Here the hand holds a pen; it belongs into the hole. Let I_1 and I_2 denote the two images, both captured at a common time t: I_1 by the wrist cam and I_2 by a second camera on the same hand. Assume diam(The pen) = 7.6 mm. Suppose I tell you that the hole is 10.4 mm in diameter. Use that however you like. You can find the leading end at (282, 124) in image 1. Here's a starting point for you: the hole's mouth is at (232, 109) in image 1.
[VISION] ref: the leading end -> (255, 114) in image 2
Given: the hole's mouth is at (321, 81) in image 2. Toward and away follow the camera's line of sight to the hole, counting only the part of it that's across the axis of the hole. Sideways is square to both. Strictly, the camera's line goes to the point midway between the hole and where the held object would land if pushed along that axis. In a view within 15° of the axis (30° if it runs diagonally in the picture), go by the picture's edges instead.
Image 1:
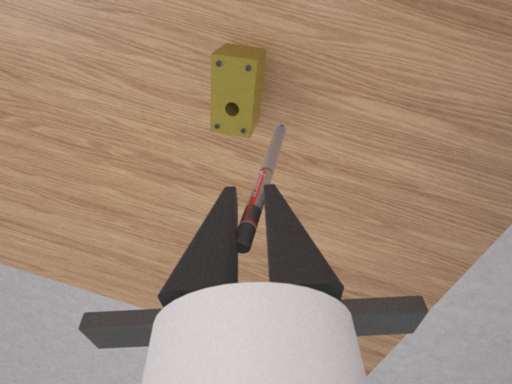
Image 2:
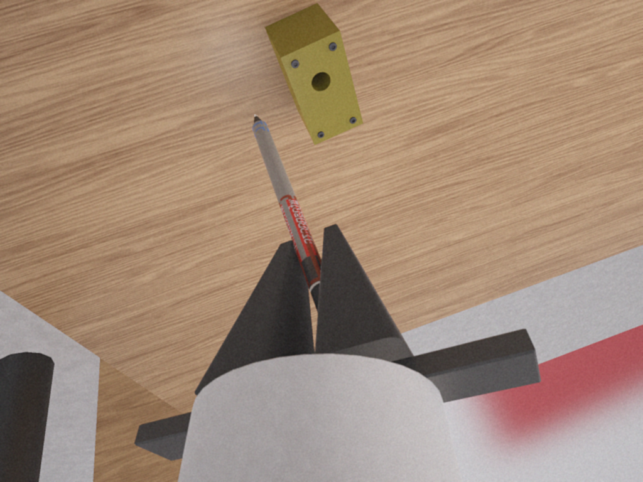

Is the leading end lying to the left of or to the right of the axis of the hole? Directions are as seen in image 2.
left
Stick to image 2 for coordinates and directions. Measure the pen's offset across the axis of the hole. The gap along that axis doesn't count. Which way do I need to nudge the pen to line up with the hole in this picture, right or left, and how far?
Right, 37.6 mm
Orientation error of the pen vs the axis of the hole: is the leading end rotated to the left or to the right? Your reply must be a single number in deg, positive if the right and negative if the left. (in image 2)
-1
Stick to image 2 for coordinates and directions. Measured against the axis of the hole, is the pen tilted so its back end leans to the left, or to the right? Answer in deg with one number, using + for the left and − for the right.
-1
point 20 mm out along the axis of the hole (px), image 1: (224, 119)
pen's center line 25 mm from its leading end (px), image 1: (277, 139)
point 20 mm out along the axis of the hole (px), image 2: (333, 101)
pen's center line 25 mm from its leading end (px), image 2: (265, 142)
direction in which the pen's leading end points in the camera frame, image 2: [-0.30, -0.72, 0.63]
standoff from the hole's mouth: 0.0061 m
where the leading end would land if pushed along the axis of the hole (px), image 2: (252, 108)
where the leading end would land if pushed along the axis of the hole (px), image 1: (283, 120)
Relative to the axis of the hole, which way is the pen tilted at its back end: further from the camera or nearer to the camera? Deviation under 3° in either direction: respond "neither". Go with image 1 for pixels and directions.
neither
